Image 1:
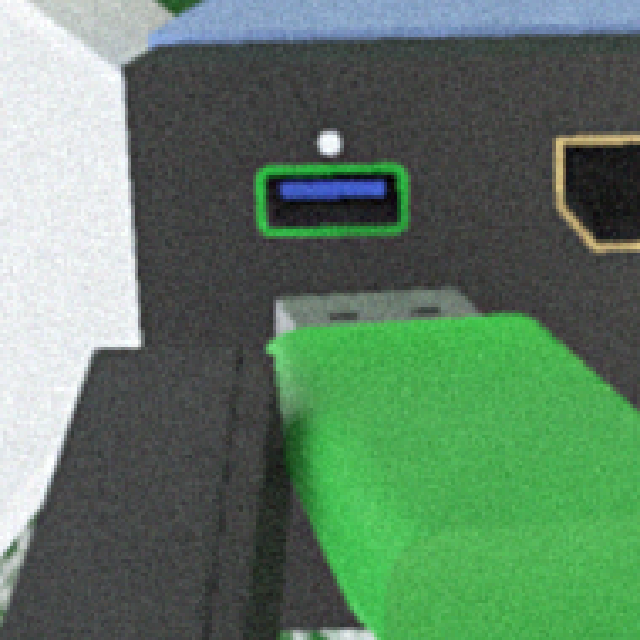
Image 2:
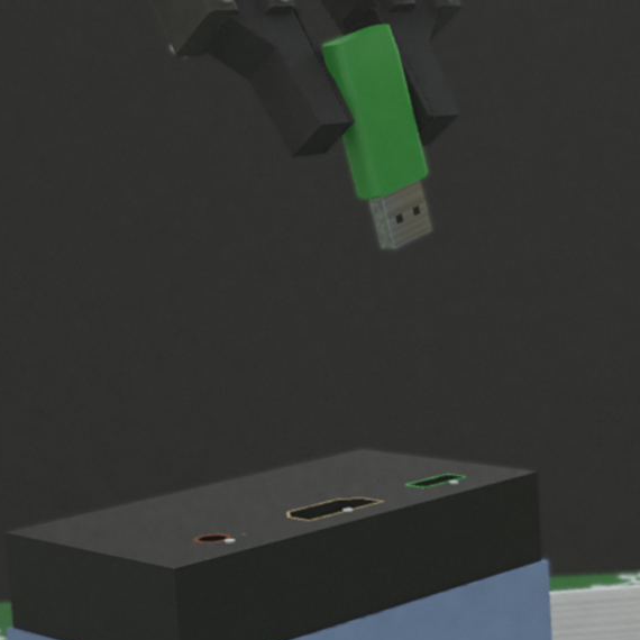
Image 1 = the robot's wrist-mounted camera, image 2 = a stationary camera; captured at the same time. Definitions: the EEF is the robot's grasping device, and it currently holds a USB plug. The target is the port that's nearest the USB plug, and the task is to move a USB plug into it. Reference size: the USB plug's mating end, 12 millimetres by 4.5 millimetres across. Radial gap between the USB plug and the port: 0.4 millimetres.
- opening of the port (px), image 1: (332, 200)
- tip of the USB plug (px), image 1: (367, 325)
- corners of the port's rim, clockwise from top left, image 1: (263, 174), (399, 170), (401, 226), (266, 229)
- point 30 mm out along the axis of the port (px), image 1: (303, 271)
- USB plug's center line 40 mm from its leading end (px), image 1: (537, 547)
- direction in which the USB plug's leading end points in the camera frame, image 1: [-0.25, -0.22, 0.94]
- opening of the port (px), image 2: (436, 480)
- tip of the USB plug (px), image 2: (406, 239)
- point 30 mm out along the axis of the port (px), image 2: (428, 346)
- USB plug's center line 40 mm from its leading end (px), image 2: (361, 59)
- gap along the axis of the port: 54 mm
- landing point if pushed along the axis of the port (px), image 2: (421, 487)
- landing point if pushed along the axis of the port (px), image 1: (400, 179)
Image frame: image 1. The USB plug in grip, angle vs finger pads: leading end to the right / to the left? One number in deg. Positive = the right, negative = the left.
-14.3
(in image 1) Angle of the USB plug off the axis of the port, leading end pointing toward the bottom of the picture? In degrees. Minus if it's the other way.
-0.2
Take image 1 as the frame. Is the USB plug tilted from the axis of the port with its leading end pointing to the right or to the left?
left
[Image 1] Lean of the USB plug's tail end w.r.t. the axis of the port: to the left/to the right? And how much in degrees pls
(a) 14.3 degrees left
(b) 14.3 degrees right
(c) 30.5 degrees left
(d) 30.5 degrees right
b
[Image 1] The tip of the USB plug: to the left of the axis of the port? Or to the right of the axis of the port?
right
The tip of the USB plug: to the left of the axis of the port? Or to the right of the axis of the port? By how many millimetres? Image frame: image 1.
right, 6 mm
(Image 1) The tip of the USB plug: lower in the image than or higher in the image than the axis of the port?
higher
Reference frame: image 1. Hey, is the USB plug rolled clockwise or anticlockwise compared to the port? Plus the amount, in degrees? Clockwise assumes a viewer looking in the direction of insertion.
clockwise, 1.4 degrees
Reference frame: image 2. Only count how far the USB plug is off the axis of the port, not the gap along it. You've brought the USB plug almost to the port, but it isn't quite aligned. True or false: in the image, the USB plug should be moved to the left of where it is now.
False
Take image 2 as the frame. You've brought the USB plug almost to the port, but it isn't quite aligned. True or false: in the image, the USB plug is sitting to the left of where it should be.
True
